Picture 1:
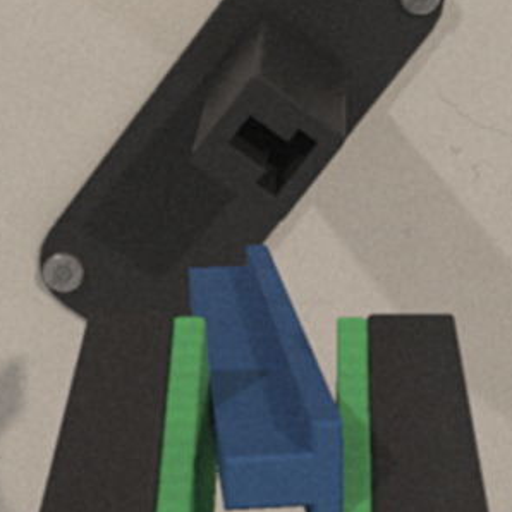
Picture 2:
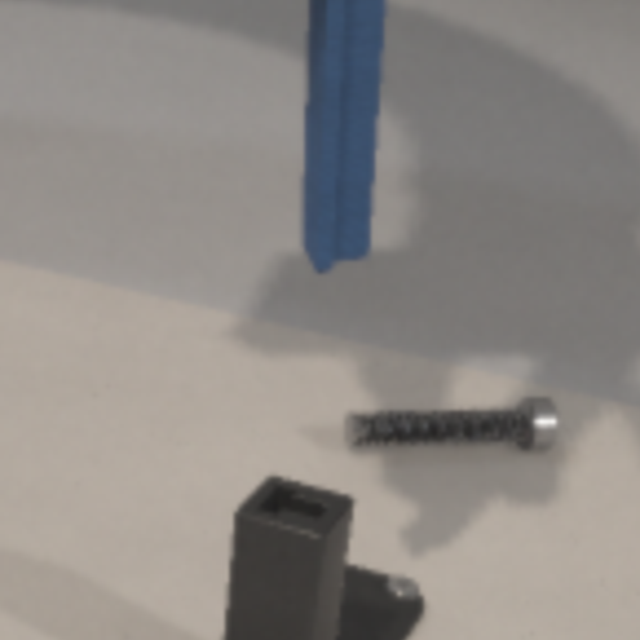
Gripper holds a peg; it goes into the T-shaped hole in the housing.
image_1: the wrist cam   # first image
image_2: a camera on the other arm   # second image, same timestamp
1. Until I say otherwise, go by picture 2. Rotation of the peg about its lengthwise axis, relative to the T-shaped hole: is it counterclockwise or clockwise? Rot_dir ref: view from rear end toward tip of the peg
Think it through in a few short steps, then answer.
Across its tip, its midline runs from (308, 259) to (365, 252)
Matched to the T-shaped hole, that would run from (309, 249) to (364, 262)
So it's rolled about 37° counterclockwise
Final answer: counterclockwise
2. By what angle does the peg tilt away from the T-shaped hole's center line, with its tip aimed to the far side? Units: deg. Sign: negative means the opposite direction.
+12
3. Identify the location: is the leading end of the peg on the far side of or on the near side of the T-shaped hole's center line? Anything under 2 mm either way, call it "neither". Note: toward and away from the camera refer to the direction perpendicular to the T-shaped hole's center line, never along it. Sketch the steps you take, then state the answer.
Picture 2: tip at (337, 256), T-shaped hole at (295, 503)
Picture 1: tip at (228, 283), T-shaped hole at (267, 150)
Let g be the gap along the axis, d the offset away from picture 2's camera, and s the offset to the right in picture 2
s ≈ 1.9 mm
In picture 2 it looks 35.8 mm out along the axis: 0.88 g + 0.47 d = 35.8
In picture 1 it looks 14.8 mm out along the axis: 0.31 g + 0.93 d - 0.19 s = 14.8
Solving: g = 38.9 mm, d = 3.3 mm
Final answer: far side
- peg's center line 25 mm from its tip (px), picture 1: (245, 342)
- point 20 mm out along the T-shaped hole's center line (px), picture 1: (261, 202)
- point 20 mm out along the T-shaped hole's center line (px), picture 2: (309, 385)
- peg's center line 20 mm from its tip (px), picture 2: (343, 123)
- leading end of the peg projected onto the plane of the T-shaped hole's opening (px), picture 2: (308, 495)
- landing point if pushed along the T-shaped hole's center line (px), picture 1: (246, 168)
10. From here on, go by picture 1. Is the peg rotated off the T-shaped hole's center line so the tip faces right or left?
left
